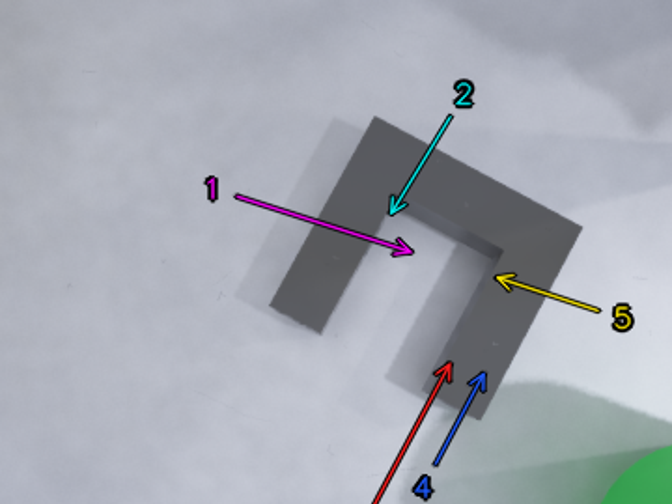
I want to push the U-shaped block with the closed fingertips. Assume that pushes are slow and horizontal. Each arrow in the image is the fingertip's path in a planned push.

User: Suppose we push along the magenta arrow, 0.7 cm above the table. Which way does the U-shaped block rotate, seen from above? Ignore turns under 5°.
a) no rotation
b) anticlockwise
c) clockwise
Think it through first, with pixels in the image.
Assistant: The push goes from (236, 196) to (410, 251).
In the image, it goes mostly right.
The center of mass is at (431, 255).
The push's line passes through the center of mass.
Pushing right, through the center of mass, slides it with almost no turn.
Answer: a
